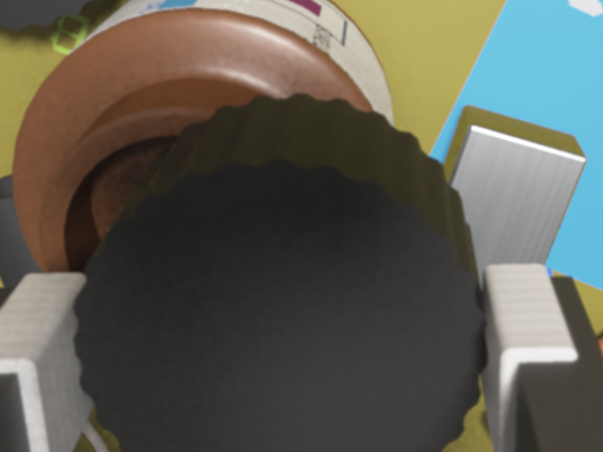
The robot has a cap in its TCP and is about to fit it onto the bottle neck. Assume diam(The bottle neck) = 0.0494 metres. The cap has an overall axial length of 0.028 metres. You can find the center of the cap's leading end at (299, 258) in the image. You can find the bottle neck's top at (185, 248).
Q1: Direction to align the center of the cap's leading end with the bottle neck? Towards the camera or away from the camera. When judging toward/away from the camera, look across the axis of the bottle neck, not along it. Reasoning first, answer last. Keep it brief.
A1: Leading end at (299, 258), bottle neck at (185, 248)
Gap along the axis ≈ 8.5 mm
Pushed straight on, it lands at (303, 235)
Its miss has a component of 42.8 px towards the camera
Scale that way ≈ 5.33 px/mm
Offset = 42.8 / 5.33 = 8.0 mm
So: Away
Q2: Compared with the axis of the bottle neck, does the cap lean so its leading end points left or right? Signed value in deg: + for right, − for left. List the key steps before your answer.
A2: Leading end at (299, 258)
20 mm back along its center line: (287, 322)
If it were straight, that would be at (289, 322)
The difference has a component of 2.1 px left
At about 7.08 px/mm, that's 2.1 / 7.08 = 0.3 mm
Its back end leans asin(0.3 / 20) = 1° that way, so its leading end points right
So: 1
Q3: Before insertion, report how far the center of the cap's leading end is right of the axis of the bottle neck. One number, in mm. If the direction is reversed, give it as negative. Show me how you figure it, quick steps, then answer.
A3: Leading end at (299, 258), bottle neck at (185, 248)
Gap along the axis ≈ 8.5 mm
Pushed straight on, it lands at (303, 235)
Its miss has a component of 110.0 px right
Scale that way ≈ 5.98 px/mm
Offset = 110.0 / 5.98 = 18.4 mm
So: 18.4
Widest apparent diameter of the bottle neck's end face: 285 px
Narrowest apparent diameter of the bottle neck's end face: 250 px
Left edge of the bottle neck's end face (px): (45, 210)
